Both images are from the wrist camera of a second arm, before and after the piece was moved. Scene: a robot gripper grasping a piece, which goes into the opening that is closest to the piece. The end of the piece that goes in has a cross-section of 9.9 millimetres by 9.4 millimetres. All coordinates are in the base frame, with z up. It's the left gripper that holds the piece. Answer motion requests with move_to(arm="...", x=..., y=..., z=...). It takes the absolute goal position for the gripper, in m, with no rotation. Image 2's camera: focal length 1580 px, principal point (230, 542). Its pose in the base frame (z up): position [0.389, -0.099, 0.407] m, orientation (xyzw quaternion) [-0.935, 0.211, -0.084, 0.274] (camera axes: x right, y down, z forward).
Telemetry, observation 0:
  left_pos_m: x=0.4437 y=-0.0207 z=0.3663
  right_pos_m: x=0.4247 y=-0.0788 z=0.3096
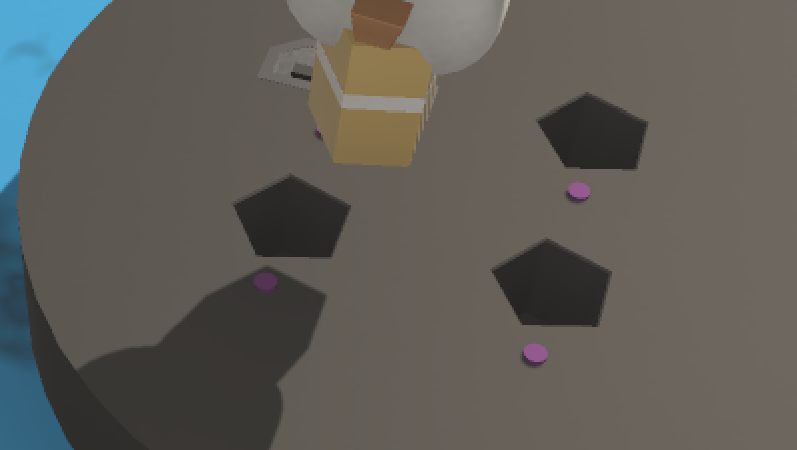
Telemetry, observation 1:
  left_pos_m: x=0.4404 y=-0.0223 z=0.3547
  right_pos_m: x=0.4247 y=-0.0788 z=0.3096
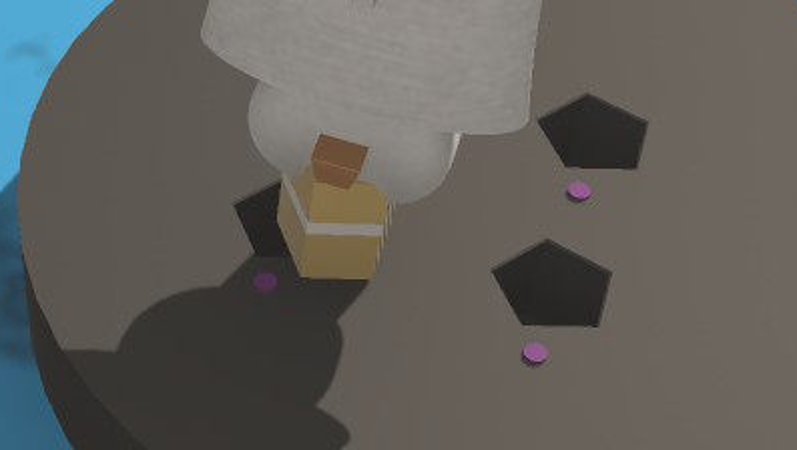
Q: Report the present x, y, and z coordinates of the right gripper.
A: x=0.4247 y=-0.0788 z=0.3096
